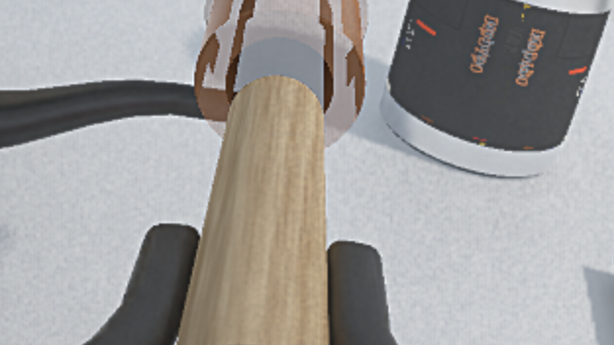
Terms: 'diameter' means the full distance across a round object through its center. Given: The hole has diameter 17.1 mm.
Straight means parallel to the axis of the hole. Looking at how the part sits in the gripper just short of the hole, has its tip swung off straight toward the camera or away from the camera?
Its tip has swung 7.4° away from the camera.
